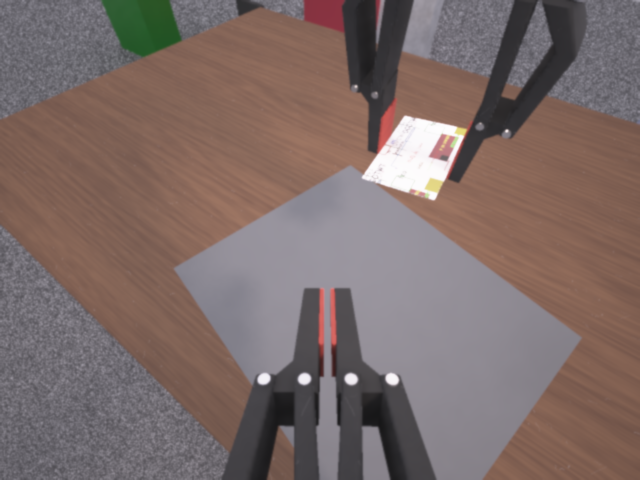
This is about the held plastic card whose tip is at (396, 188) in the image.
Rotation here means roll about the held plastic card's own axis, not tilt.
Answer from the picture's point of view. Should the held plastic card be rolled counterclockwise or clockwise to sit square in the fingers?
Clockwise
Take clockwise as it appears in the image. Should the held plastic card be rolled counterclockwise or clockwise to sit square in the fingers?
Clockwise
